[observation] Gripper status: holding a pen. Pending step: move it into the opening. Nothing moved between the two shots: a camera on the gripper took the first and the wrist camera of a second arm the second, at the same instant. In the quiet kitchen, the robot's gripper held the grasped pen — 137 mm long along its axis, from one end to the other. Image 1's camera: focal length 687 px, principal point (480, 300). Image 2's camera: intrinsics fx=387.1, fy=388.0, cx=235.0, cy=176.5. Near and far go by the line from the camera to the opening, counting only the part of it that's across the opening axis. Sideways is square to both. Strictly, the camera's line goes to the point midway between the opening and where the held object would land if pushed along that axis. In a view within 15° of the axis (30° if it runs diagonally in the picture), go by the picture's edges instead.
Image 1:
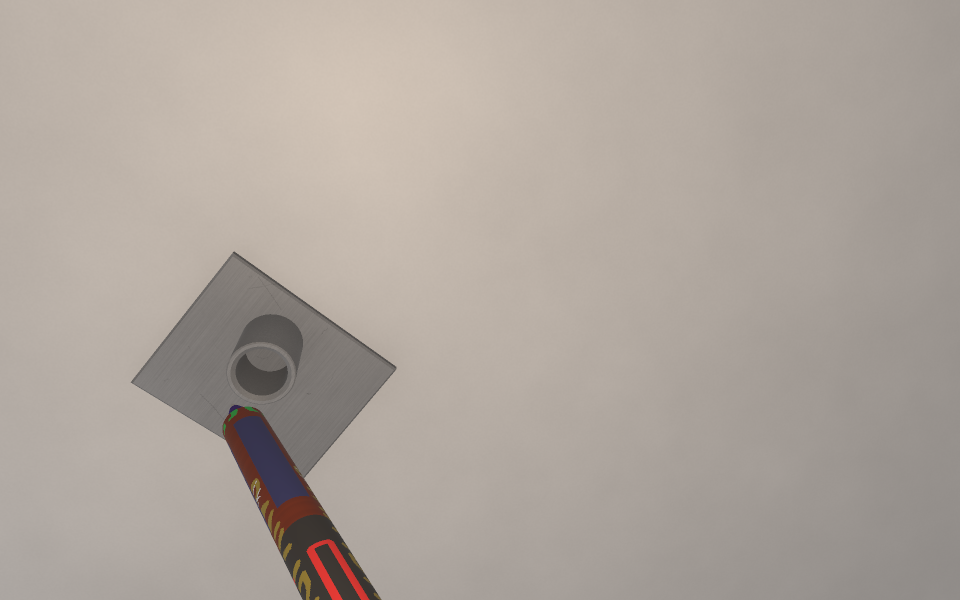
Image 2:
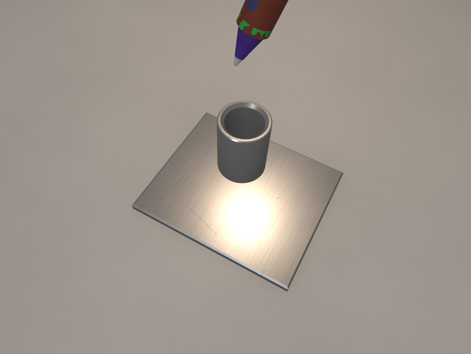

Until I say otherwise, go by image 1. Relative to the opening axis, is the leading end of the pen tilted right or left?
Left
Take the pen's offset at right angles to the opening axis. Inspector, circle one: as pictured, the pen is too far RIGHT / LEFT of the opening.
Left
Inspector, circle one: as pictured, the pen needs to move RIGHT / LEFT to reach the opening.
Right
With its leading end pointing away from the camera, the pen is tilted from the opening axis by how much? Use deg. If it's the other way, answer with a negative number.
9
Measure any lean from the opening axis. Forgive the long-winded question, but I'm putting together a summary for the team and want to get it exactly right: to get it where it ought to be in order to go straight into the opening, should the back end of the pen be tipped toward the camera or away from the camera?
Away
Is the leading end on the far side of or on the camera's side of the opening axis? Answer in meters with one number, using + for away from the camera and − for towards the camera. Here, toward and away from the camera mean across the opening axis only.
0.0000
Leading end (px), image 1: (232, 405)
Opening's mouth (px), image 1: (261, 374)
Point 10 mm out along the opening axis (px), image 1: (256, 387)
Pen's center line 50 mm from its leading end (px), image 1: (282, 494)
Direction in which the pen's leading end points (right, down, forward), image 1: [-0.51, -0.25, 0.83]
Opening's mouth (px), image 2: (244, 120)
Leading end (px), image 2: (235, 65)
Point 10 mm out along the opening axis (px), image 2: (246, 101)
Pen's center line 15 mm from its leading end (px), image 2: (254, 24)
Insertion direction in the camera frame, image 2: [-0.03, 0.54, 0.84]
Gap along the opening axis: 0.0252 m
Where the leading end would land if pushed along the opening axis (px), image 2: (233, 118)
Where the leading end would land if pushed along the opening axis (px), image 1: (247, 369)
